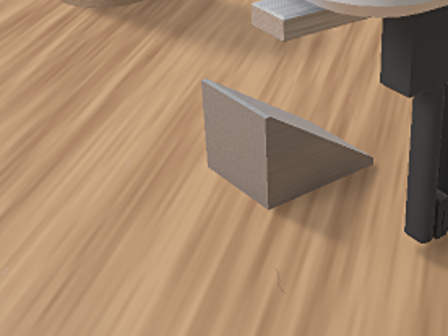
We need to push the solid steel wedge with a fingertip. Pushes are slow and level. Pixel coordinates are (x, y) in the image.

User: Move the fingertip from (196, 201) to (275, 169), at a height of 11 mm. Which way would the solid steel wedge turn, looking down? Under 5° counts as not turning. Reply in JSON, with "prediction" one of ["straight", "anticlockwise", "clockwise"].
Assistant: {"prediction": "anticlockwise"}
